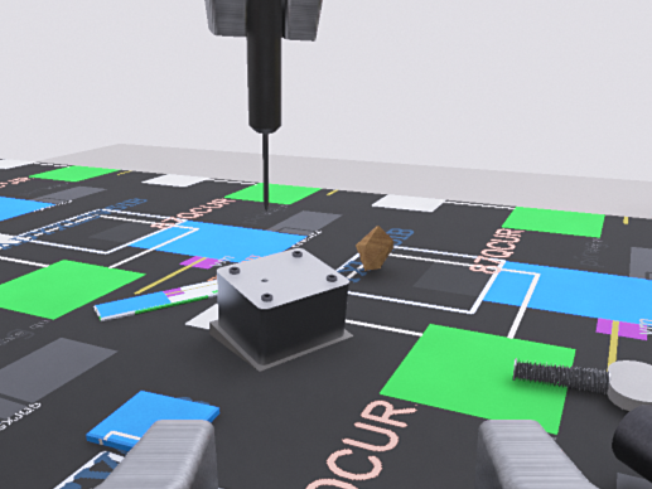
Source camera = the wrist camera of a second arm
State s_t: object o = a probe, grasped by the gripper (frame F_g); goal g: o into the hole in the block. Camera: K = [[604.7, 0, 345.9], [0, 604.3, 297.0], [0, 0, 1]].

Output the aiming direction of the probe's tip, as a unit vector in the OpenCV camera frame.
[-0.06, 0.86, 0.51]
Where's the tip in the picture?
(266, 211)
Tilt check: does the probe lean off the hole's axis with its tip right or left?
Right
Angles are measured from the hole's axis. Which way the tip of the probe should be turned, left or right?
It should be turned to the left.
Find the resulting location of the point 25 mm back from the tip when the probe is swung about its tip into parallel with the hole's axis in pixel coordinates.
(267, 138)
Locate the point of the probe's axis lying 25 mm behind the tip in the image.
(265, 138)
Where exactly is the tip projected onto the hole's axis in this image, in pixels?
(265, 208)
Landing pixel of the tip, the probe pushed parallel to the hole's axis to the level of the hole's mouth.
(265, 284)
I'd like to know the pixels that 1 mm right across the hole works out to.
2.8
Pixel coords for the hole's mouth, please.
(264, 279)
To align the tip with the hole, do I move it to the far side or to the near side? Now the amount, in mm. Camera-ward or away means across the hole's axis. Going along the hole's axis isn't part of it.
3 mm to the far side
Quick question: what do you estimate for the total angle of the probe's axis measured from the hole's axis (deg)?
1.6
